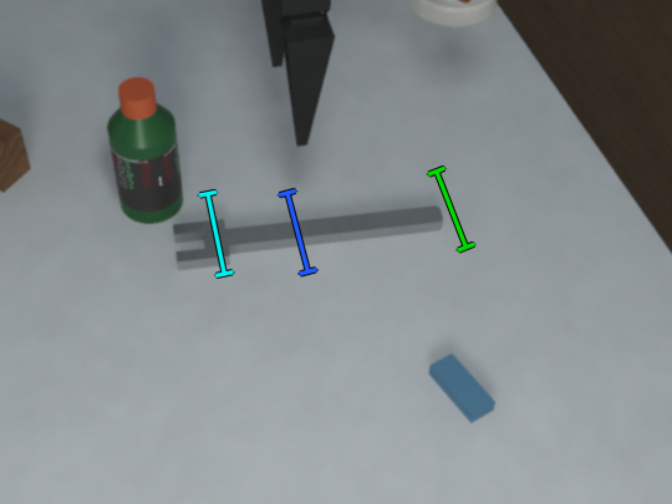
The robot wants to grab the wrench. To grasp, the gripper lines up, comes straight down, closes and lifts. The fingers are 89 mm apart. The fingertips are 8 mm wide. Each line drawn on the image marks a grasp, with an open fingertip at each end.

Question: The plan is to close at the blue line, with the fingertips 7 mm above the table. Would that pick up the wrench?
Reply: Yes.
